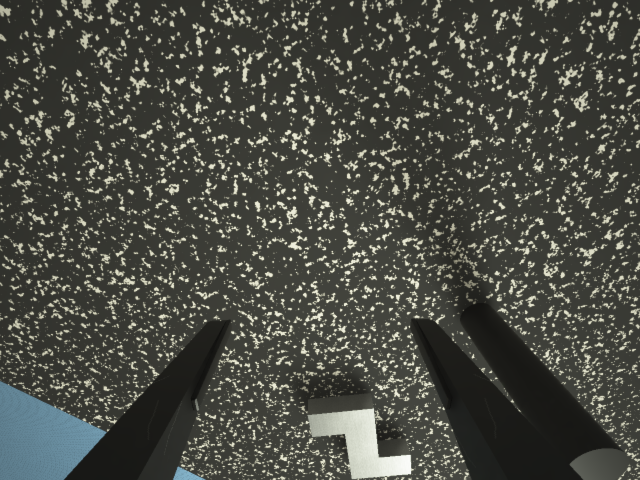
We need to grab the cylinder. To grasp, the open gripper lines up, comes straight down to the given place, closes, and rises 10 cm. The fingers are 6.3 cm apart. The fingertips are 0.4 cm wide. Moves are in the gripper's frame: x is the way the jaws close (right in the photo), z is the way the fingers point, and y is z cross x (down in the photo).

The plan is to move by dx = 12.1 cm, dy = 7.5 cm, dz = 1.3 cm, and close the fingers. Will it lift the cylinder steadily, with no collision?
Yes

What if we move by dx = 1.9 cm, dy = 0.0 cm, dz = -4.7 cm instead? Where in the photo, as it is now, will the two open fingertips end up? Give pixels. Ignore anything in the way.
[261, 464] and [561, 462]

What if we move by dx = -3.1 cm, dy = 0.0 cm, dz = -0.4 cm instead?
[138, 331] and [322, 330]

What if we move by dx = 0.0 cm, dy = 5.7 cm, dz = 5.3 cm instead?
[267, 348] and [375, 347]

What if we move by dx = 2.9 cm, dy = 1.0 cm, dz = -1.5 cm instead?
[312, 378] and [510, 377]

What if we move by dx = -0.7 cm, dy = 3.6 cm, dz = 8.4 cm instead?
[261, 289] and [357, 289]

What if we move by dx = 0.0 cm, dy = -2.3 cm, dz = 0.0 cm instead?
[224, 267] and [417, 265]

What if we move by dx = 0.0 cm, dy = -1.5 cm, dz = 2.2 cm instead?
[242, 260] and [398, 259]

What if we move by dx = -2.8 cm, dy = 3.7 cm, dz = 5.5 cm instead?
[216, 317] and [327, 316]
